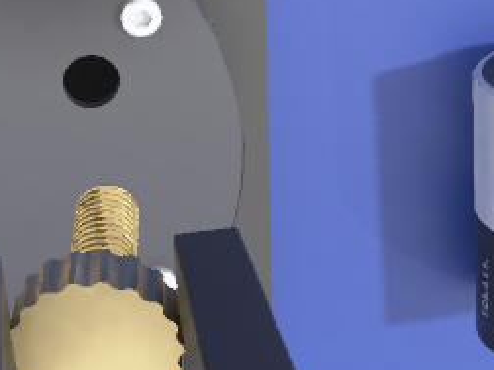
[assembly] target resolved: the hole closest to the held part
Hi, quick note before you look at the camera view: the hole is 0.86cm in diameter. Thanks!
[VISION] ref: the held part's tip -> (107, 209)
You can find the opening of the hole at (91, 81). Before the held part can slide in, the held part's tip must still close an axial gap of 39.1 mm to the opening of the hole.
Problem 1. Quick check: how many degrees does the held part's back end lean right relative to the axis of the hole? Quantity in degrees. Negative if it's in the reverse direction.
-7.5

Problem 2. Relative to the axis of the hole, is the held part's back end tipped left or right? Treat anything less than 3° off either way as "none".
Left

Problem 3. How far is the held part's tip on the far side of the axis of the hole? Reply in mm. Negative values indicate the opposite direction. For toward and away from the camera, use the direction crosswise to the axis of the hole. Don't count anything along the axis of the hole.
0.5

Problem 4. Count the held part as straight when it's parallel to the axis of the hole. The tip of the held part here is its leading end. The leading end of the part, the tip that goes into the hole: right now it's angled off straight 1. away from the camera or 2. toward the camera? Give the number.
2

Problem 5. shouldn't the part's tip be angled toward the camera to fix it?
no

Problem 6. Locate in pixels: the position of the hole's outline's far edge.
(95, 107)

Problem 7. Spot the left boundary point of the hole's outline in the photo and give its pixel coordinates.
(62, 86)

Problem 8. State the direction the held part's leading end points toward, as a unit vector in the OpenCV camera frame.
[0.04, -0.55, 0.83]

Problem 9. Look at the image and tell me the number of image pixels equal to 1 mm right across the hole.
6.7

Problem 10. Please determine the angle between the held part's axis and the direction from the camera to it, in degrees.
34.1°

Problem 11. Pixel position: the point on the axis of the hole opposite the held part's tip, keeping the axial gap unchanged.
(110, 205)

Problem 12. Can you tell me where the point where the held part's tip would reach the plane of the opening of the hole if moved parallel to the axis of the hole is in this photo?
(88, 85)
